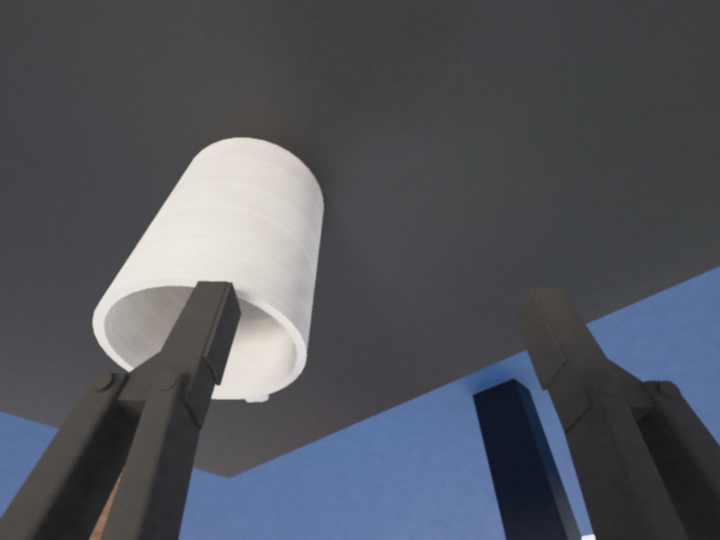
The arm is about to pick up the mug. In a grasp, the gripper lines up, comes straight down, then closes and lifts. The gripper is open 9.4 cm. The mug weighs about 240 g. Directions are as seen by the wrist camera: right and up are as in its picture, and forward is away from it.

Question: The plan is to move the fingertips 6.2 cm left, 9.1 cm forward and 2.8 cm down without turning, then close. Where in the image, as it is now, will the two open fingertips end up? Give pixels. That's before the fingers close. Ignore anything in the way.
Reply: [179, 335] and [345, 337]

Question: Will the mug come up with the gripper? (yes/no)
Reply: yes

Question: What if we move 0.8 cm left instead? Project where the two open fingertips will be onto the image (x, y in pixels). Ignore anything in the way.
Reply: [213, 297] and [498, 303]

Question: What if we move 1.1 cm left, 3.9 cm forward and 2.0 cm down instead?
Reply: [242, 337] and [458, 340]

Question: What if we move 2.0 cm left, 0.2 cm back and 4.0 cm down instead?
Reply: [174, 423] and [464, 426]
